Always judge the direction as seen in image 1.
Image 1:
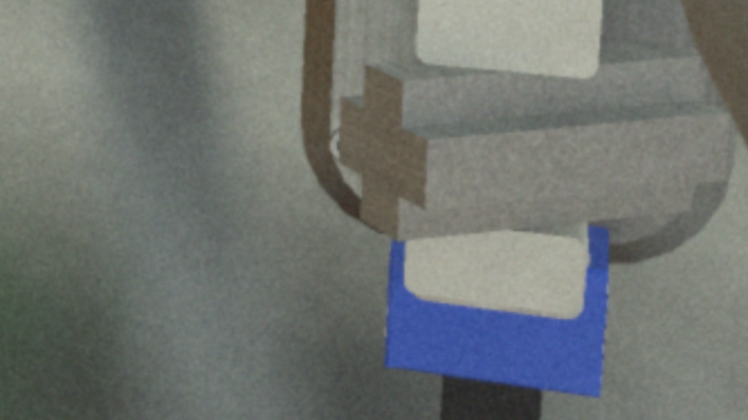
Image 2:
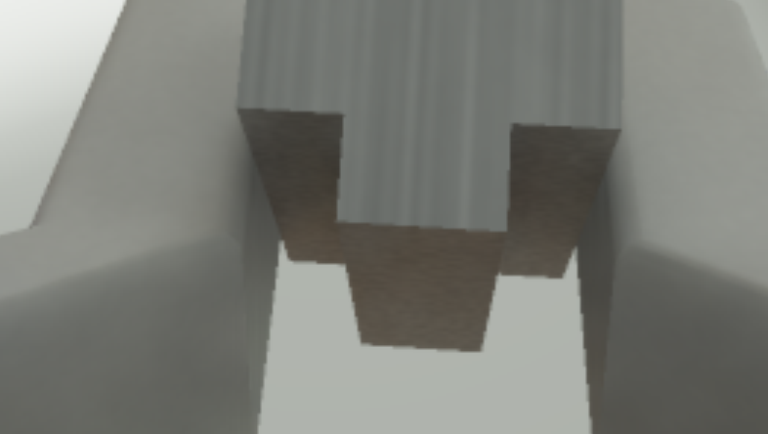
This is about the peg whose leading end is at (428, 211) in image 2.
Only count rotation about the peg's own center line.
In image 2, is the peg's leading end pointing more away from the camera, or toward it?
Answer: Away
